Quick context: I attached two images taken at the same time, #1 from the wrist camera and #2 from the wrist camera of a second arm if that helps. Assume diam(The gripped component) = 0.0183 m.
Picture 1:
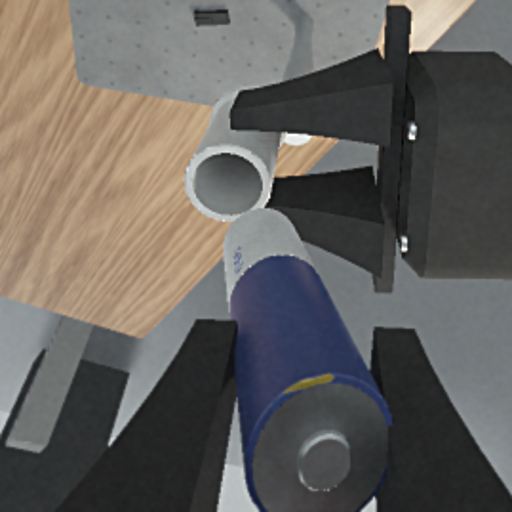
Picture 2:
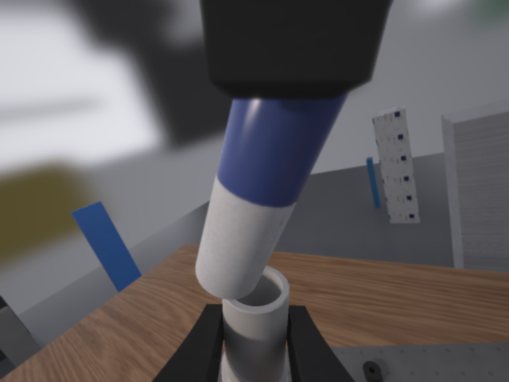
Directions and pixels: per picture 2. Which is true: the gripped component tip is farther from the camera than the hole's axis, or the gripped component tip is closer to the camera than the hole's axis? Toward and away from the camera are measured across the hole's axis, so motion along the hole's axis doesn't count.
Closer

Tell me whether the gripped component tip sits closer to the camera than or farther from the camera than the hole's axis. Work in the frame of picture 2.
Closer

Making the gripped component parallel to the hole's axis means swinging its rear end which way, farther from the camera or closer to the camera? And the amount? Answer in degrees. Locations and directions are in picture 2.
15 degrees farther

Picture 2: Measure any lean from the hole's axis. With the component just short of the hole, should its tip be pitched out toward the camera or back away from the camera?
Out toward the camera

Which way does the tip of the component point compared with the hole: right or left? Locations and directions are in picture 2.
Left

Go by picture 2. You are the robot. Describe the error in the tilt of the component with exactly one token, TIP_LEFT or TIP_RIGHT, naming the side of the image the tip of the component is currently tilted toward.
TIP_LEFT

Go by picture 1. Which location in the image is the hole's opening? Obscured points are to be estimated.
(227, 184)

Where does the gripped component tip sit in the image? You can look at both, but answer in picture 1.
(260, 244)

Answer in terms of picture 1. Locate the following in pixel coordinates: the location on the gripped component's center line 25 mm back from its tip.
(274, 292)

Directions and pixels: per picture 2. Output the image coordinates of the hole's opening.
(255, 284)

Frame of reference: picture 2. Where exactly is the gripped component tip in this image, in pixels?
(228, 269)

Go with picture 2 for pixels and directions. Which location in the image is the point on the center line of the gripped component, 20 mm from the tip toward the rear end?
(247, 215)

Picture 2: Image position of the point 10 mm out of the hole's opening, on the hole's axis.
(256, 259)

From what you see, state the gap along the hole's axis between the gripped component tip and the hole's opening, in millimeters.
14.0

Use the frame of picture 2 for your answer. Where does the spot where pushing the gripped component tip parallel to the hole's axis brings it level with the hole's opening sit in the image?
(229, 308)

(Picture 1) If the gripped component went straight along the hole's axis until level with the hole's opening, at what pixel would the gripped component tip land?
(267, 211)
